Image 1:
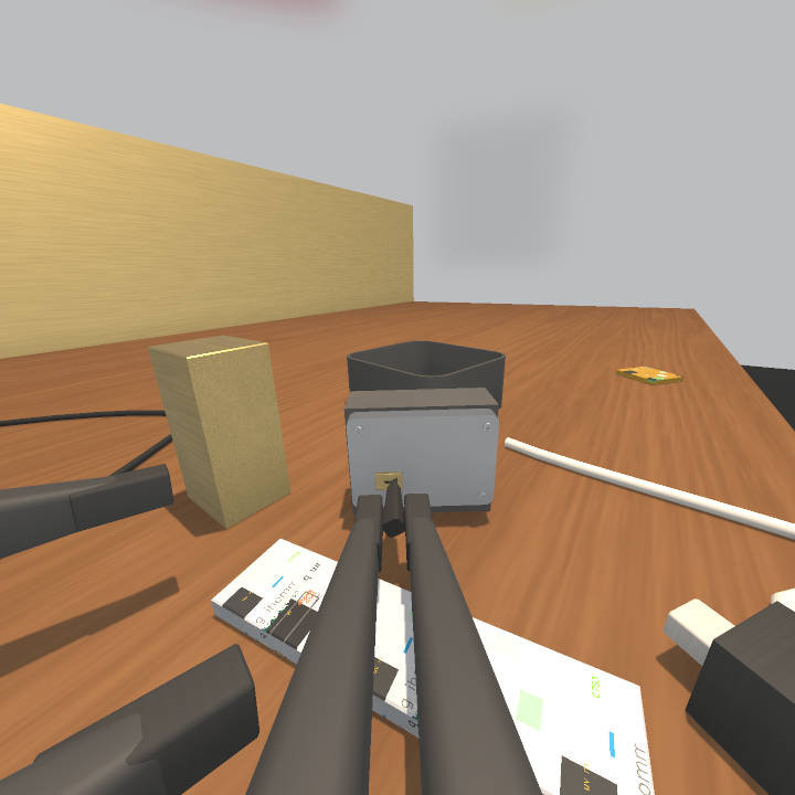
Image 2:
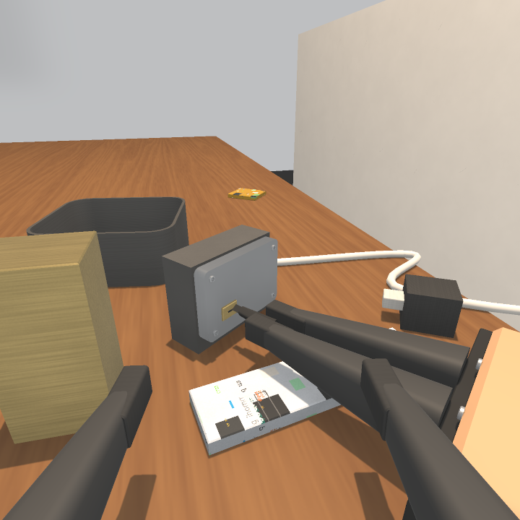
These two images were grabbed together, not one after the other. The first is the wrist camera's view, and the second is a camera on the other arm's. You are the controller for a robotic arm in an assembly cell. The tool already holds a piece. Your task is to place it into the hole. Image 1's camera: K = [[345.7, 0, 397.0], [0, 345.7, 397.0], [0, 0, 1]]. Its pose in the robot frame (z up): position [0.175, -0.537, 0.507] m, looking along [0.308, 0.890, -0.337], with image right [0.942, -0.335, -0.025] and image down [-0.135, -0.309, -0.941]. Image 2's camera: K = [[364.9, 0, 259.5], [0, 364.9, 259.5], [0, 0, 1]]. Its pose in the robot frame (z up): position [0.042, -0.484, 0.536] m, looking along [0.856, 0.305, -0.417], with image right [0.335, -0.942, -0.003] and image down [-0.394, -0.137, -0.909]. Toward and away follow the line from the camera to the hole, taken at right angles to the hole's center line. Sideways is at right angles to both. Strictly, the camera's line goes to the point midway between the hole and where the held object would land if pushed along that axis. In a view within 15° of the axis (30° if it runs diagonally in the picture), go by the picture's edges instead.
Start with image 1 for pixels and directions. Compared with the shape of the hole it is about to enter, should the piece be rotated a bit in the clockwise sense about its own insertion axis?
Yes
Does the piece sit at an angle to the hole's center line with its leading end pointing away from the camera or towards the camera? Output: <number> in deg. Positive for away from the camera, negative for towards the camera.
-2
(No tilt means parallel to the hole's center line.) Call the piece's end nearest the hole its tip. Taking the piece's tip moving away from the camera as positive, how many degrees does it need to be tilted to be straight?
2°
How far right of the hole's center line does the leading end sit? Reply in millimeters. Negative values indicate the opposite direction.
2.4
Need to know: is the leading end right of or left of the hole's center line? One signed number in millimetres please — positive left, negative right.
-2.4
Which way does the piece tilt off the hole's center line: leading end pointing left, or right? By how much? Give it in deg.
0°
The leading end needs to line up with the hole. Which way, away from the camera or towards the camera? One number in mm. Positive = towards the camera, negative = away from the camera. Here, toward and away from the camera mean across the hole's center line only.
-1.7
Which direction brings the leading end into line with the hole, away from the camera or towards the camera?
away
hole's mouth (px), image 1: (388, 482)
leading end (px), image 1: (393, 480)
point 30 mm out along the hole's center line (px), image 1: (388, 525)
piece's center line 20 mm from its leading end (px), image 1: (393, 509)
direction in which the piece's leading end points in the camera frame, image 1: [-0.01, -0.38, 0.93]
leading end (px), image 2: (234, 307)
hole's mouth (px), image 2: (230, 310)
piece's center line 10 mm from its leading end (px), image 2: (246, 313)
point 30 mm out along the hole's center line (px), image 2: (269, 328)
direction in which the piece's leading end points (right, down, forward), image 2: [-0.78, -0.30, 0.55]
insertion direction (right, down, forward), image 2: [-0.78, -0.26, 0.57]
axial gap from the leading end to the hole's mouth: 0.9 mm
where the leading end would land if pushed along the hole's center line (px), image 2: (233, 306)
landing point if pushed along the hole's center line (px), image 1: (393, 479)
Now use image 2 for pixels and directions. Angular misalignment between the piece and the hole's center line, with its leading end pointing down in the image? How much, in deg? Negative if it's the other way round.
-2
